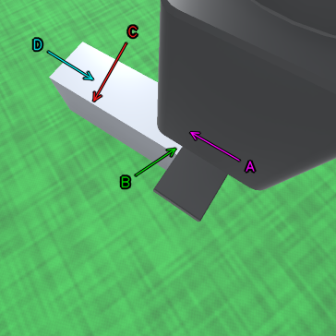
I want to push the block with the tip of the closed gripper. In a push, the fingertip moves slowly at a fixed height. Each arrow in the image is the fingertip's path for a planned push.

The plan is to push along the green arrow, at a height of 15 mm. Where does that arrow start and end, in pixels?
From [135, 175] to [175, 148]

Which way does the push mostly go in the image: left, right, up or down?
right

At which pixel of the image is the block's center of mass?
[128, 109]

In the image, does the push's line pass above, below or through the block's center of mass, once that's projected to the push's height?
Below it

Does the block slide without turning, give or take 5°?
No
